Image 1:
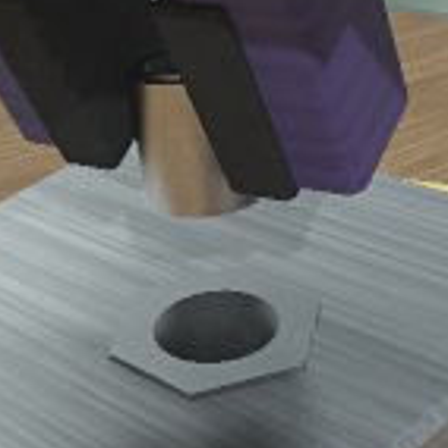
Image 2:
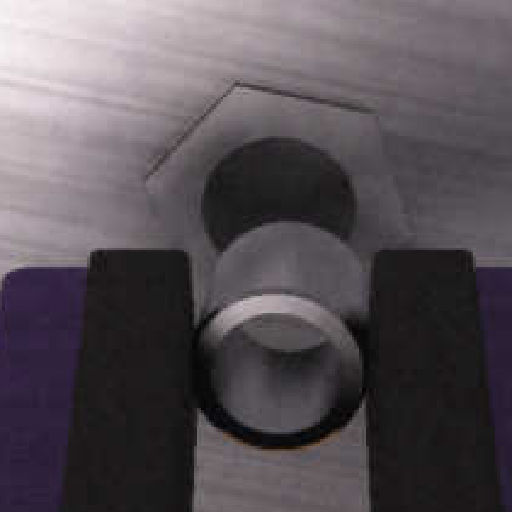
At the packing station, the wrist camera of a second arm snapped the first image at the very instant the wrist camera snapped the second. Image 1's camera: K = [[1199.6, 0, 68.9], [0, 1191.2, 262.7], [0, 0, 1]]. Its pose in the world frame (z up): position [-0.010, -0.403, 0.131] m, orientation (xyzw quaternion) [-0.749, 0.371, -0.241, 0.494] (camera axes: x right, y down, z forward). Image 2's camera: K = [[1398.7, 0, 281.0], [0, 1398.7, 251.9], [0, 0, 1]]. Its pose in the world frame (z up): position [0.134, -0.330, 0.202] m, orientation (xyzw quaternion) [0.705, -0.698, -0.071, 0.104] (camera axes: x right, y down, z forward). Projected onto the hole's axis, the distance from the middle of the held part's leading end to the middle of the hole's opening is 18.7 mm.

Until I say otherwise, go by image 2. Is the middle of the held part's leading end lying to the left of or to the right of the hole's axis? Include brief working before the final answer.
Leading end at (289, 297), hole at (278, 209)
Gap along the axis ≈ 18.7 mm
Pushed straight in, it lands at (288, 210)
Its miss has a component of 9.5 px to the right
Scale that way ≈ 10.07 px/mm
Offset = 9.5 / 10.07 = 0.9 mm
Final answer: Right
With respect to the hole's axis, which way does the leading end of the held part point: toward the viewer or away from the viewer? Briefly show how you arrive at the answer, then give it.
If it were straight, the held part would be seen about 28° from end-on
It's seen about 22° from end-on
Its tail end leans 28 - 22 = 6° toward the viewer, so its leading end points away from the viewer
Final answer: Away
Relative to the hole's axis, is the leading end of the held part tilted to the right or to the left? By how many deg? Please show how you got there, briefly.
Leading end at (289, 297)
10 mm back along its center line: (281, 344)
If it were straight, that would be at (289, 355)
The difference has a component of 8.0 px to the left
At about 12.4 px/mm, that's 8.0 / 12.4 = 0.6 mm
Its tail end leans asin(0.6 / 10) = 3° that way, so its leading end points to the right
Final answer: 3° right
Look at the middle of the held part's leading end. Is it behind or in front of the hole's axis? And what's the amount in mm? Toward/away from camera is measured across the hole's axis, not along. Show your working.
Image 2: leading end at (289, 297), hole at (278, 209)
Image 1: leading end at (206, 193), hole at (215, 325)
Let g be the gap along the axis, d the offset away from image 2's camera, and s the offset to the right in image 2
s ≈ 0.9 mm
In image 2 it looks 7.7 mm out along the axis: 0.41 g + 0.91 d - 0.01 s = 7.7
In image 1 it looks 15.0 mm out along the axis: 0.82 g - 0.48 d - 0.31 s = 15.0
Solving: g = 18.7 mm, d = 0.1 mm
Final answer: 0.1 mm behind
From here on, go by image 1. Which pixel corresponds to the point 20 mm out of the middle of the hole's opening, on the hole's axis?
(198, 182)
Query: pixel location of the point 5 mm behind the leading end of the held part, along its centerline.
(201, 152)
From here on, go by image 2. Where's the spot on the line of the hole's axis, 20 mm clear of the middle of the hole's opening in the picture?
(278, 304)
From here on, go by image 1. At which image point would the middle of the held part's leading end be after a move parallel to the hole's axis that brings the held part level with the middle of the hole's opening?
(222, 327)
